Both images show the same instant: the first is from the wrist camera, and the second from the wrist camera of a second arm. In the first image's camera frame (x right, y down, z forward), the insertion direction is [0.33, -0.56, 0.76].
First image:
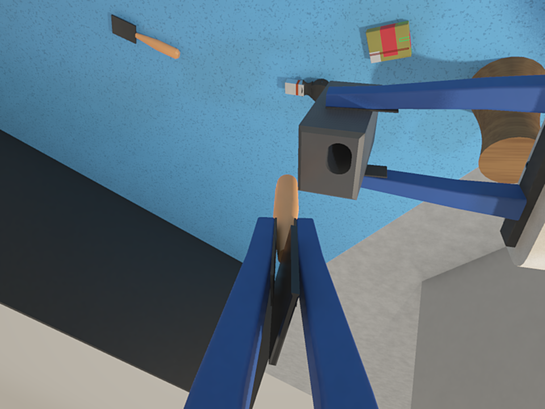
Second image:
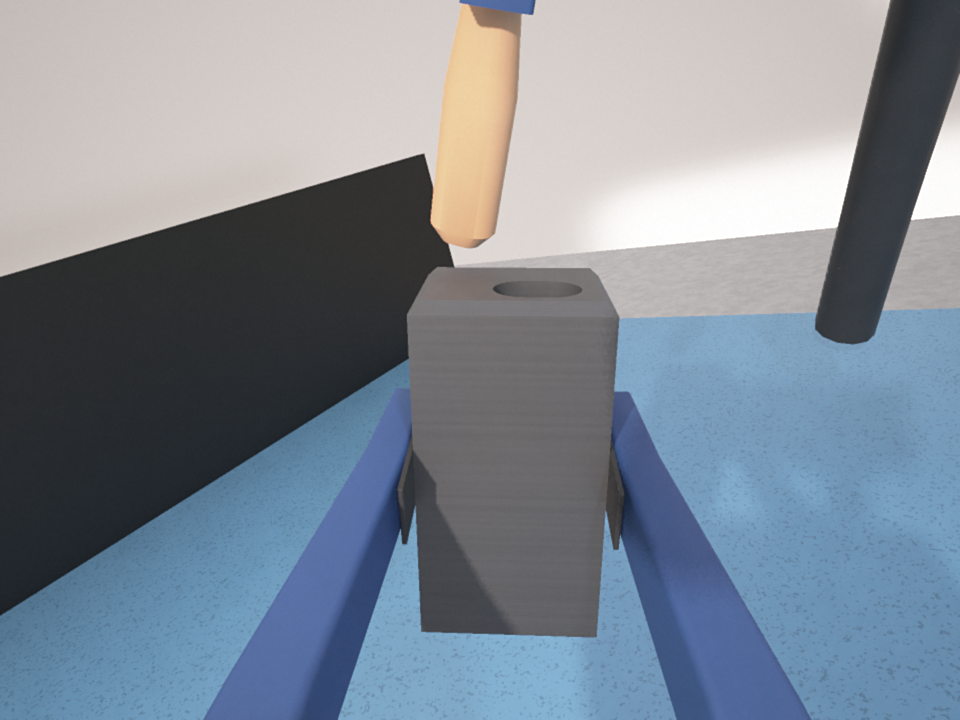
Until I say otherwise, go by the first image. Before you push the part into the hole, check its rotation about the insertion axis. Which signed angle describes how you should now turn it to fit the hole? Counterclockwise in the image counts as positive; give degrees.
+13°
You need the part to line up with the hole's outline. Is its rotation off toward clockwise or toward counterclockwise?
It's off toward clockwise.
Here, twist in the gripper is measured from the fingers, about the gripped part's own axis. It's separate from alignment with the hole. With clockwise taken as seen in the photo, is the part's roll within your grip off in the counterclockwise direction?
No
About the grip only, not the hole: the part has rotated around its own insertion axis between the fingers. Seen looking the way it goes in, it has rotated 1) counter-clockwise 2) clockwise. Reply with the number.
2
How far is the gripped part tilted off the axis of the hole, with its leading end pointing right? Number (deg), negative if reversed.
-13
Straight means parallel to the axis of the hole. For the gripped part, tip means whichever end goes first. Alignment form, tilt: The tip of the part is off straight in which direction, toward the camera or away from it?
The tip is off straight by 15° away from the camera.
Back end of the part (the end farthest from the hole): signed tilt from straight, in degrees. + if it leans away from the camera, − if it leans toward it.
-15°
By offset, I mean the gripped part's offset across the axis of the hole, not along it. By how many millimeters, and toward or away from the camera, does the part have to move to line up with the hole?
26.4 mm toward the camera.
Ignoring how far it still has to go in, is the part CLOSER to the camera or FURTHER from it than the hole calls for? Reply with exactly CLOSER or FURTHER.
FURTHER
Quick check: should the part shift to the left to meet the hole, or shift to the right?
It should shift to the right.
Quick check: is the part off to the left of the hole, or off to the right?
It's off to the left.
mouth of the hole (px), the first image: [338, 159]
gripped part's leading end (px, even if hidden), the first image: [286, 184]
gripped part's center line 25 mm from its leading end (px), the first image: [285, 204]
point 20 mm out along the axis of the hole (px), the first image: [330, 178]
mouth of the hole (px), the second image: [537, 288]
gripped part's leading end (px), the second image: [461, 240]
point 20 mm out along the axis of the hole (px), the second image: [539, 189]
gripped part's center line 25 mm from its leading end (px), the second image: [474, 138]
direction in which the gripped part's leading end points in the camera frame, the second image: [-0.13, 0.78, 0.61]
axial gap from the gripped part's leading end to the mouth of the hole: 0.52 cm
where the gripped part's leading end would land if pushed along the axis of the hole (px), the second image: [461, 261]
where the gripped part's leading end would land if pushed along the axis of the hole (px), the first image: [289, 180]
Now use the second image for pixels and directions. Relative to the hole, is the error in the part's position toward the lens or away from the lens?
Away from the lens
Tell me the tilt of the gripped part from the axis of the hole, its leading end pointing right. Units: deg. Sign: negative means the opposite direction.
-8
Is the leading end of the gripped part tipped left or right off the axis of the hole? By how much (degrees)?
8° left
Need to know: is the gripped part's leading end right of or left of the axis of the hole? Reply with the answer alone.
left
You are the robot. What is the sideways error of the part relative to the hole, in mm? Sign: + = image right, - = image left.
-17.0 mm
